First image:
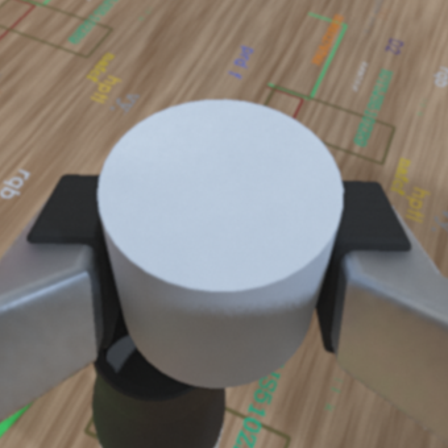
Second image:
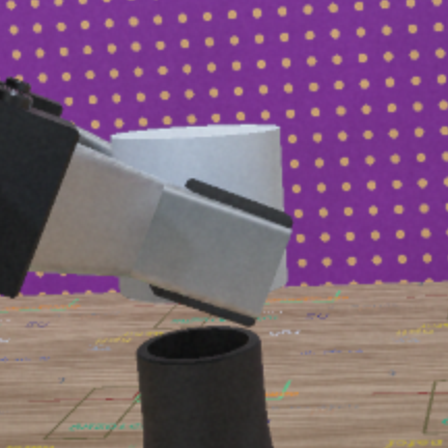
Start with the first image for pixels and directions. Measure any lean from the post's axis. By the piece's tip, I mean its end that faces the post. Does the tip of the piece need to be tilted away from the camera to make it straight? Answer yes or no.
yes
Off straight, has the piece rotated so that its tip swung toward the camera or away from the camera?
Toward the camera
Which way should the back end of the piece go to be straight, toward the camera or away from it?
Toward the camera, by 2°.
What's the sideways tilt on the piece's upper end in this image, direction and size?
Left, 3°
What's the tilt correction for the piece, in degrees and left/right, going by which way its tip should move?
3° left
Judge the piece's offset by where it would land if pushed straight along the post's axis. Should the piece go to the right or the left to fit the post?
It should go to the left.
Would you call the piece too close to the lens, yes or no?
No
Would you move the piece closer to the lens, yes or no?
Yes
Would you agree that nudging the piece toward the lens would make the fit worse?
No
